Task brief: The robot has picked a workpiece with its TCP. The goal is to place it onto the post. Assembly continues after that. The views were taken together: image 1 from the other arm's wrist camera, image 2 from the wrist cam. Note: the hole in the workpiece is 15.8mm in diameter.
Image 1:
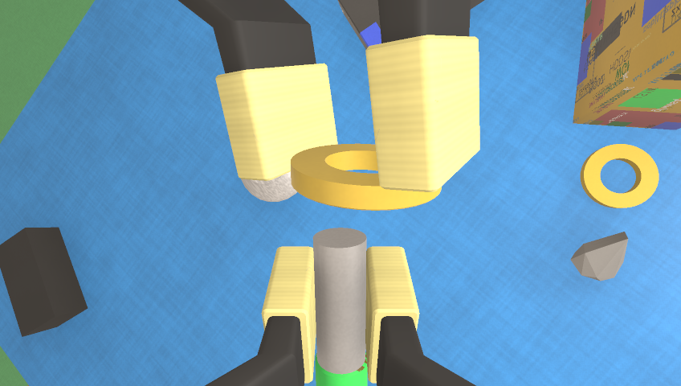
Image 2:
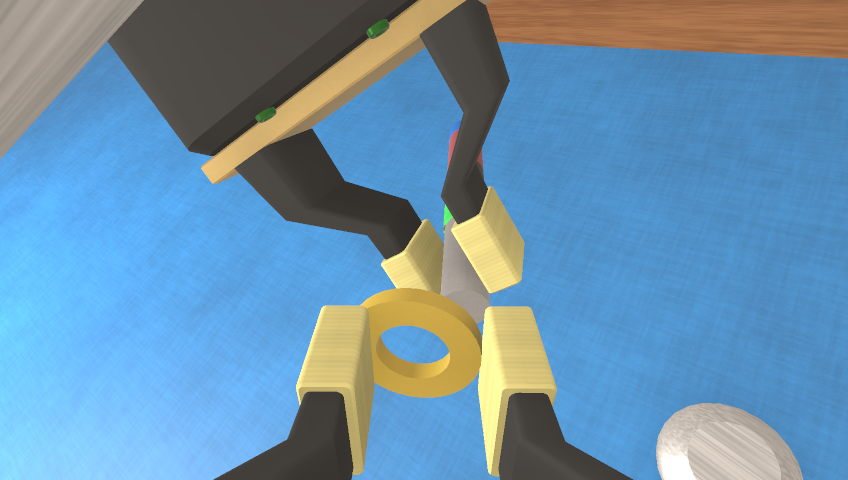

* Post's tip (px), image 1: [339, 237]
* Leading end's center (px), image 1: [365, 181]
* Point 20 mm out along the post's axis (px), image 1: [338, 153]
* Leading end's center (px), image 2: [416, 338]
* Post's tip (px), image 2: [464, 308]
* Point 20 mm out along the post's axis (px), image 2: [464, 375]
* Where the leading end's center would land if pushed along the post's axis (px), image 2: [422, 286]
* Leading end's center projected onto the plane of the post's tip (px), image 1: [364, 258]
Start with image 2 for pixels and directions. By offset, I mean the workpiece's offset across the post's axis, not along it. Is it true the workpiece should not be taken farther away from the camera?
No
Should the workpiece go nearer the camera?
No
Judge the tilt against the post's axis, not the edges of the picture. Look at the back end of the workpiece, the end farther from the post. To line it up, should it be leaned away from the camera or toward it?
Away
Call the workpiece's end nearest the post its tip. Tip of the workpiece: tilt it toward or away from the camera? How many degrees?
Toward, 3.7°
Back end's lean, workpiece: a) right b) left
b
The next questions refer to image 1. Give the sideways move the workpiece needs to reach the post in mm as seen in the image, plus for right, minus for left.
-6 mm
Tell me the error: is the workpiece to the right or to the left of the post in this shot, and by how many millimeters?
To the right, 6 millimeters
